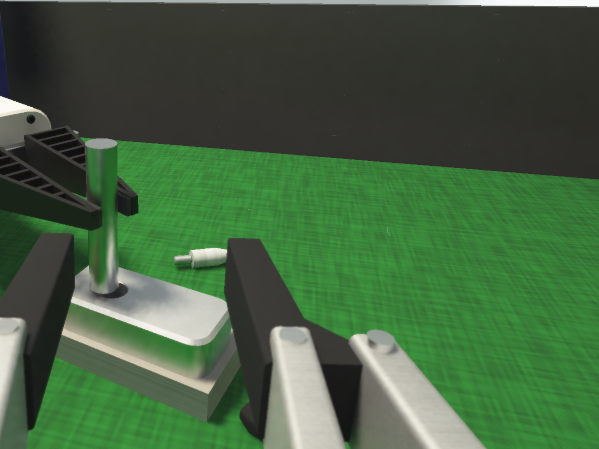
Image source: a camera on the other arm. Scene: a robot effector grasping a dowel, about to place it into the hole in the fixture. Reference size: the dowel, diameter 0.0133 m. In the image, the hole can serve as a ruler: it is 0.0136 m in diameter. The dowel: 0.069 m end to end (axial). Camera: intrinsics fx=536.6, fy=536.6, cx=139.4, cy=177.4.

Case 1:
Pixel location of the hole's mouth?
(112, 289)
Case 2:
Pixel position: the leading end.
(104, 285)
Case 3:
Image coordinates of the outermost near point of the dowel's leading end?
(104, 293)
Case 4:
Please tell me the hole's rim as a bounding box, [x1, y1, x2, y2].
[98, 281, 127, 297]
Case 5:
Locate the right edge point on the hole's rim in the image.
(127, 288)
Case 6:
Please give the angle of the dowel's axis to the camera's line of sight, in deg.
56.2
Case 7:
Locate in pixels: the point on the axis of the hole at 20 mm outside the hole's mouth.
(111, 251)
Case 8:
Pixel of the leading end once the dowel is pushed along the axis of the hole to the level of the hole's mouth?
(104, 288)
